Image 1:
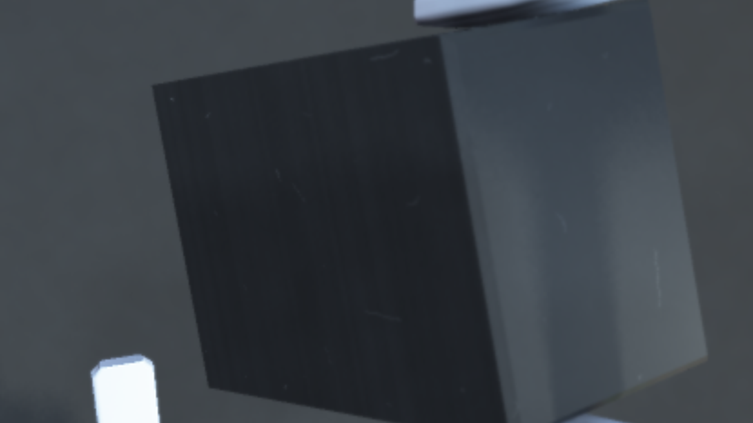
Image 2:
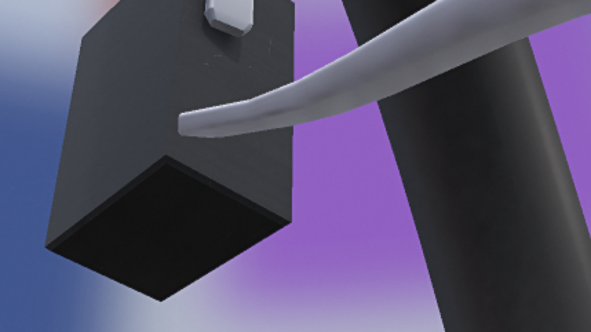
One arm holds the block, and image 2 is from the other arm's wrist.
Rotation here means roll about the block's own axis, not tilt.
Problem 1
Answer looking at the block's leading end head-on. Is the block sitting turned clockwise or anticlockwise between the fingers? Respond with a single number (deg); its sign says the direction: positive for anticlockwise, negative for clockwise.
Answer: -11
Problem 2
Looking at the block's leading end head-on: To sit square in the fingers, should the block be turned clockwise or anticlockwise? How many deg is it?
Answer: 11 degrees anticlockwise
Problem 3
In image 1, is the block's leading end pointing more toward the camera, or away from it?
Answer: Away
